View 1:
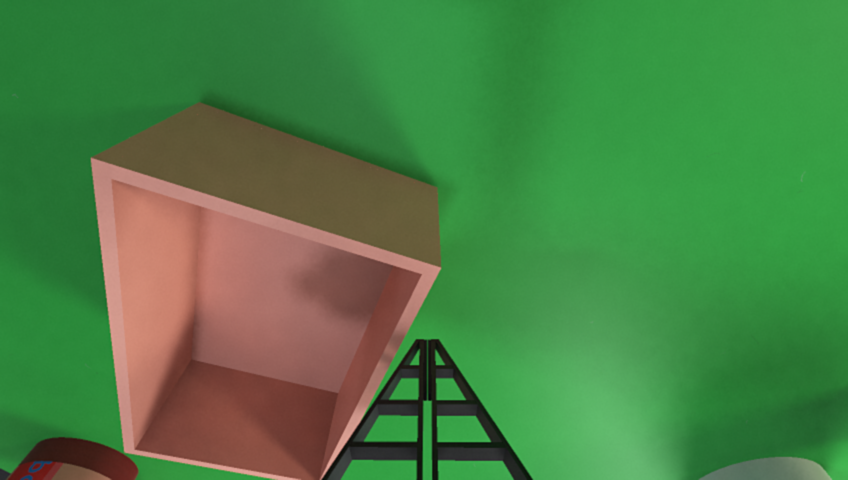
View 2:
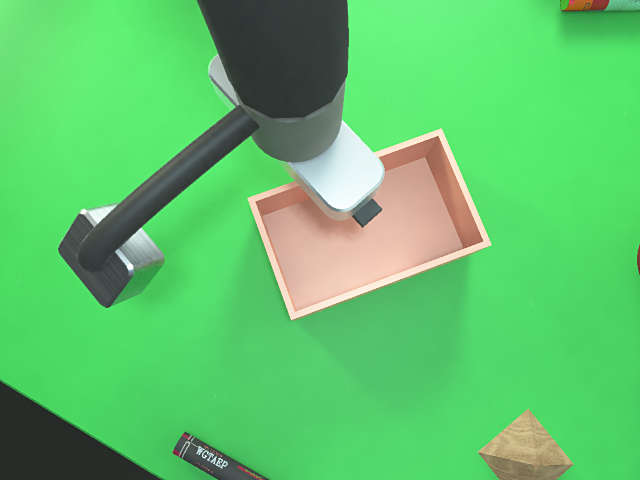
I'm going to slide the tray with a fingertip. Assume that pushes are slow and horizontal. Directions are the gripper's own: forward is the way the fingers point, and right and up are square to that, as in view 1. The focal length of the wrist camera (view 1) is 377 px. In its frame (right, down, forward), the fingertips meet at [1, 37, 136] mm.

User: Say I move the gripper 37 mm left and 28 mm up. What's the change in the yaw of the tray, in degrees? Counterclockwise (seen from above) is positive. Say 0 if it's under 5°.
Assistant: 25
